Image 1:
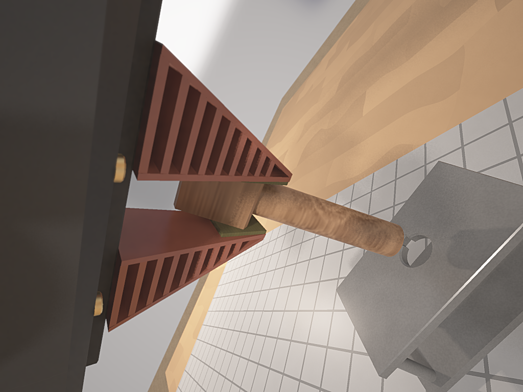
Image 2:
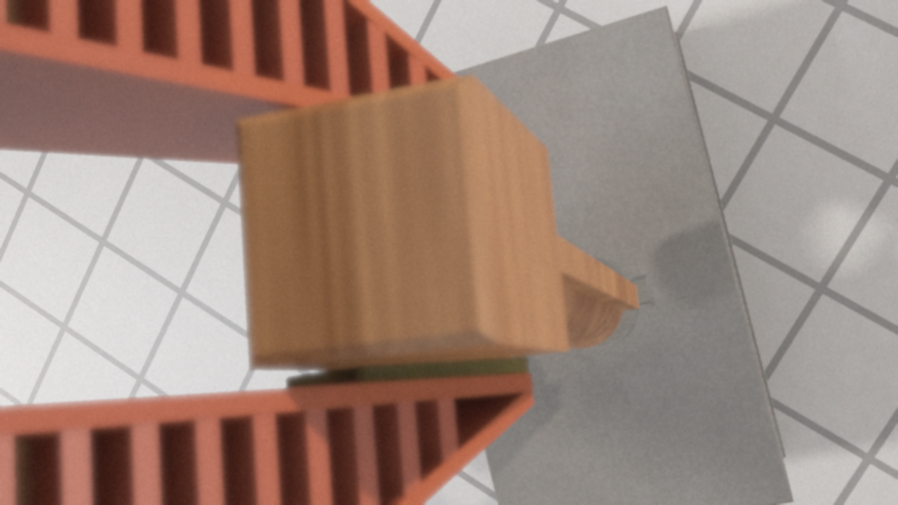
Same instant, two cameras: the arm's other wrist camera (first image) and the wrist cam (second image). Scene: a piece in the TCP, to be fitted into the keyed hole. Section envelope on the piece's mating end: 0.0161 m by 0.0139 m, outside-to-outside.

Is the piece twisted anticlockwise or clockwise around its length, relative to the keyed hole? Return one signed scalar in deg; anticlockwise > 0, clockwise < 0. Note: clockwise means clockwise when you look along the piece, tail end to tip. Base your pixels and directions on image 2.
-6
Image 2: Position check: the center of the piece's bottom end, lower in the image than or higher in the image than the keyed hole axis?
higher
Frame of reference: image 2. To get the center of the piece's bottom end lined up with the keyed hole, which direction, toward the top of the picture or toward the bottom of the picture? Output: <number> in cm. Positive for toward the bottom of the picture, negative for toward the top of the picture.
+0.1
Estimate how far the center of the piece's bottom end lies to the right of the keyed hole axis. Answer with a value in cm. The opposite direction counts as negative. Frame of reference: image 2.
0.0
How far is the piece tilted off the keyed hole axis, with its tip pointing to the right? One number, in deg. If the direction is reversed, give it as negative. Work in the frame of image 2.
+2
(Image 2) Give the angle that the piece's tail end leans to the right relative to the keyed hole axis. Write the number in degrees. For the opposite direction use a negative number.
-2
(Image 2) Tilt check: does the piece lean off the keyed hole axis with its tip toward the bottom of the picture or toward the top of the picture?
down
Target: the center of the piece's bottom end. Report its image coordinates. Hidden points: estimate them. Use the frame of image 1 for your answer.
(391, 240)
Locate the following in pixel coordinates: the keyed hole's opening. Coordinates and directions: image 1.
(415, 249)
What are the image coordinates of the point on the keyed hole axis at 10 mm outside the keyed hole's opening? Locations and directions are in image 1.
(397, 239)
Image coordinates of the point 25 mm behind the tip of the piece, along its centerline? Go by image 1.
(337, 222)
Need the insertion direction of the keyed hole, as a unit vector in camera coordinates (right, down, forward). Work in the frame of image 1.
[0.86, 0.46, 0.23]
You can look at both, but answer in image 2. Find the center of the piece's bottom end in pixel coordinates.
(578, 304)
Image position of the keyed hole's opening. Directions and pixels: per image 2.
(592, 303)
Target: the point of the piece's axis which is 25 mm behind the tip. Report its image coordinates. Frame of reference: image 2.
(542, 291)
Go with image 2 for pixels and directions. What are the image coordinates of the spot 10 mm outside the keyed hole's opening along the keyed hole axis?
(583, 311)
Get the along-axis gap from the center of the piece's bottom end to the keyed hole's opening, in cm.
1.2
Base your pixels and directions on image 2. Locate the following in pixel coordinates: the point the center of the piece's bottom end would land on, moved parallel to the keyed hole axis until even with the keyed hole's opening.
(590, 295)
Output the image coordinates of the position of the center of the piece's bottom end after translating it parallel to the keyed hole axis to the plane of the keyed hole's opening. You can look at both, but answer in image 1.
(412, 252)
